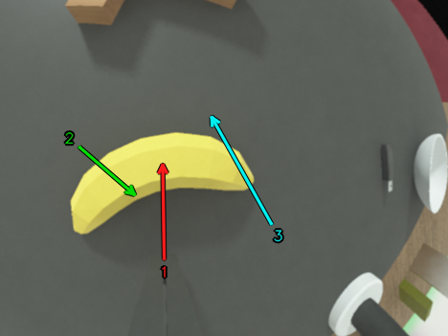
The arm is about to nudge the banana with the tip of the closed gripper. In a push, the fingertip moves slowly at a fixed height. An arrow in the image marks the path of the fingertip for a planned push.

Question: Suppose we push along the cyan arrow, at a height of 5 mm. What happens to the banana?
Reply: It slides, and turns counterclockwise by about 35° (seen from above).
